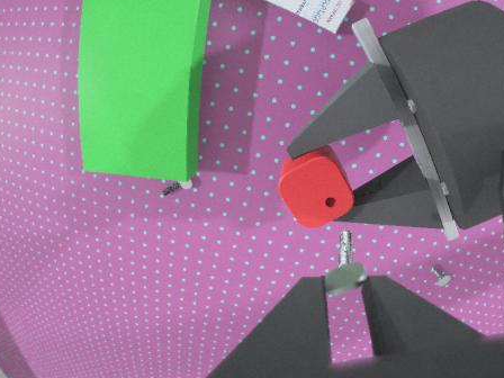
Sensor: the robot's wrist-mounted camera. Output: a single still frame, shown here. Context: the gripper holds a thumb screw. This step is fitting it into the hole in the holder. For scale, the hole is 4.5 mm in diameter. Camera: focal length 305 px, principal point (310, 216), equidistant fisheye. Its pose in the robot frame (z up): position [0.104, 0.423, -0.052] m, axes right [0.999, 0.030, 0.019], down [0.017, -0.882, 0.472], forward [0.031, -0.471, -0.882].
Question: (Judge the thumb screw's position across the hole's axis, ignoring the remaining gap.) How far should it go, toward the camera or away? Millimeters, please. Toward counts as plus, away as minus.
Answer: -1.1 mm
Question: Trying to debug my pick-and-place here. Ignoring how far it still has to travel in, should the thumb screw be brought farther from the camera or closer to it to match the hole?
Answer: Farther
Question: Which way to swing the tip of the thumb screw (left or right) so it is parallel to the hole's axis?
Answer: Left
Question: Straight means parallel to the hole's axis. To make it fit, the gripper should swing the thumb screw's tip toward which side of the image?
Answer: Left
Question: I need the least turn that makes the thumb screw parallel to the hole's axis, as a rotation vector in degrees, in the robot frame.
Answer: [-5, 7, 0]
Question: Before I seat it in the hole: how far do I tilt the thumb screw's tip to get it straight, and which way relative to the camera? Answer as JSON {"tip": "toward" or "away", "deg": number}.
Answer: {"tip": "away", "deg": 3}
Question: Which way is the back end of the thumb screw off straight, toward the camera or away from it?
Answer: Away from the camera, by 3°.
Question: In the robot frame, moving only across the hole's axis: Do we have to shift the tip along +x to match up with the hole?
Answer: No
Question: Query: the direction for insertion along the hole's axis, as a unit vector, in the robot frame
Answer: [0.01, -0.01, -1.00]
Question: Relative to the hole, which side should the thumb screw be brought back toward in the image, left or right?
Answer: Left
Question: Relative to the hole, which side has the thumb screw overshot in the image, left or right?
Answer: Right
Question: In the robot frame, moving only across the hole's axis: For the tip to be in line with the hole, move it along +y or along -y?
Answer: -y
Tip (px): (346, 235)
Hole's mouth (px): (330, 202)
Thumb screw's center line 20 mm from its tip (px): (344, 279)
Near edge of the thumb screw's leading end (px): (345, 230)
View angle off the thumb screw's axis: 35°
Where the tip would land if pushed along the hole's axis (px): (337, 198)
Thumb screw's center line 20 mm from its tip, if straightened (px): (355, 275)
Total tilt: 9°
